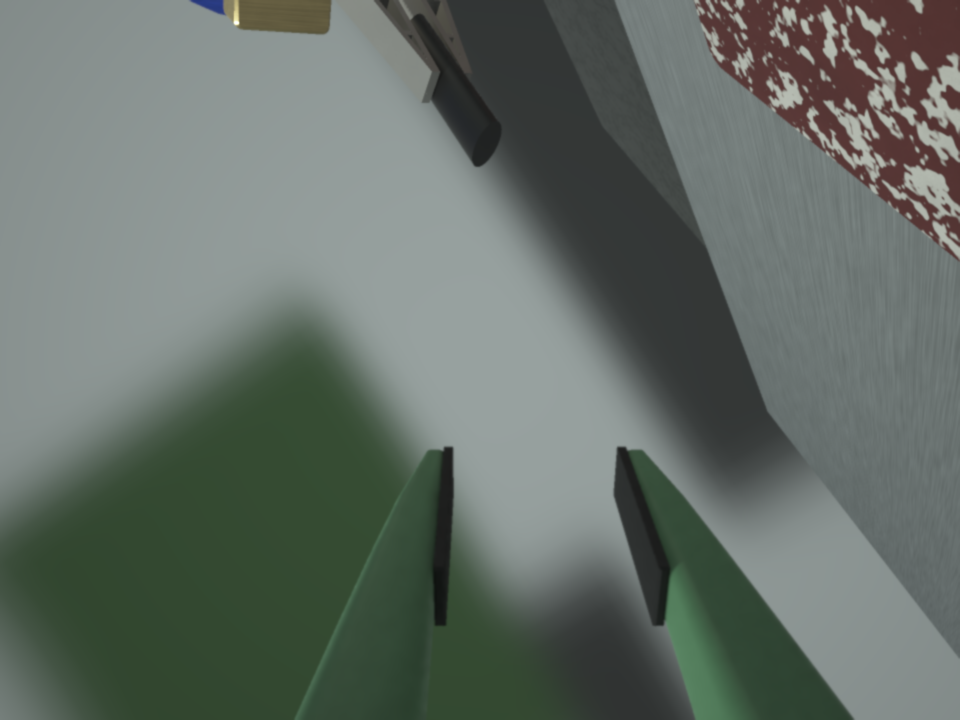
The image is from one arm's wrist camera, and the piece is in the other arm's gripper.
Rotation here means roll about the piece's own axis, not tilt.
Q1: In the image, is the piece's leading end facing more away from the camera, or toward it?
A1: toward
